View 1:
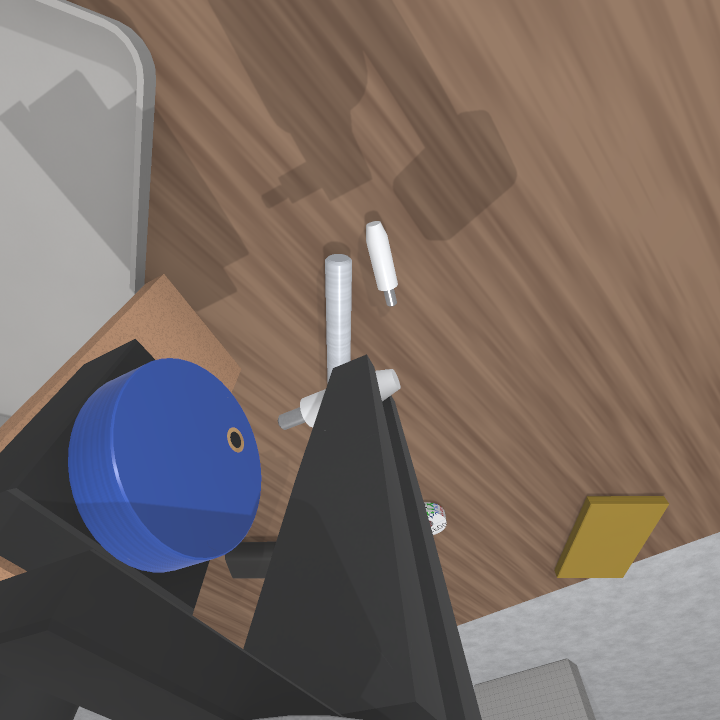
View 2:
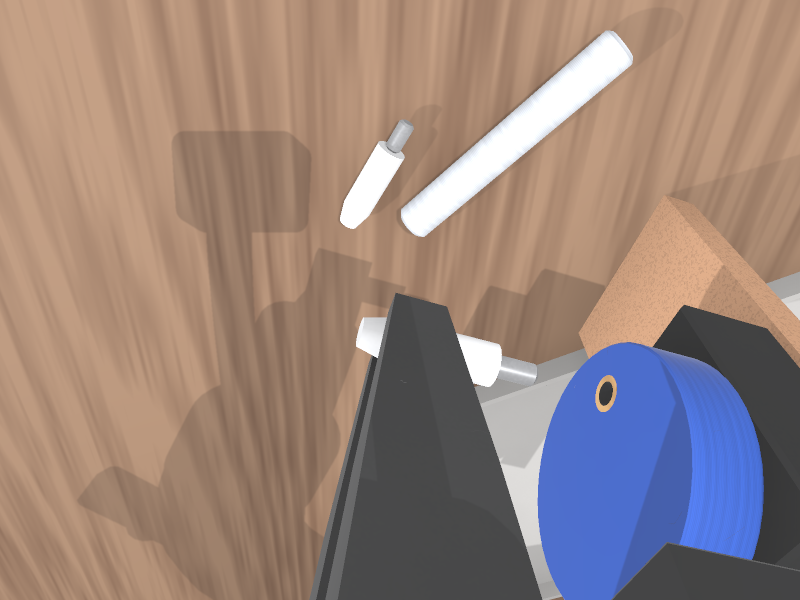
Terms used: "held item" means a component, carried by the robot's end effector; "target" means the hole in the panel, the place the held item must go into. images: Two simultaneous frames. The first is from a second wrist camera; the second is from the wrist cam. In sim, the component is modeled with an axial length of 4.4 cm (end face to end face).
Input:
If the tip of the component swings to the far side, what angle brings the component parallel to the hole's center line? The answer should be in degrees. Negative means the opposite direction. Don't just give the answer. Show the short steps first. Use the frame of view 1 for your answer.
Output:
Tip at (280, 423)
30 mm back along its center line: (358, 393)
If it were straight, that would be at (358, 393)
The difference has a component of 0.0 px to the near side
At about 0.91 px/mm, that's 0.0 / 0.91 = 0.0 mm
Its tail end leans asin(0.0 / 30) = 0° that way
Final answer: 0
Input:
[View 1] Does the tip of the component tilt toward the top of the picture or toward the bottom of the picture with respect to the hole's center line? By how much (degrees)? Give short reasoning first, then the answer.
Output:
Tip at (280, 423)
30 mm back along its center line: (358, 393)
If it were straight, that would be at (358, 393)
The difference has a component of 0.0 px toward the top of the picture
At about 3.07 px/mm, that's 0.0 / 3.07 = 0.0 mm
Its tail end leans asin(0.0 / 30) = 0° that way
Final answer: 0°
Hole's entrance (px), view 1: (235, 439)
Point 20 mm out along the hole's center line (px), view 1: (282, 421)
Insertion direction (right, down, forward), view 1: [-0.89, 0.36, 0.27]
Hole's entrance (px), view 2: (605, 393)
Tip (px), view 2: (534, 375)
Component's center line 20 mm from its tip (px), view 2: (456, 356)
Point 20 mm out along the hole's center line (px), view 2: (531, 374)
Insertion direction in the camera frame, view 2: [0.95, 0.25, 0.17]
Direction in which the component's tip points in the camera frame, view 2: [0.95, 0.25, 0.17]
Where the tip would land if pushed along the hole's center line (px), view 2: (606, 393)
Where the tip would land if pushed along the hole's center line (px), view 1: (235, 440)
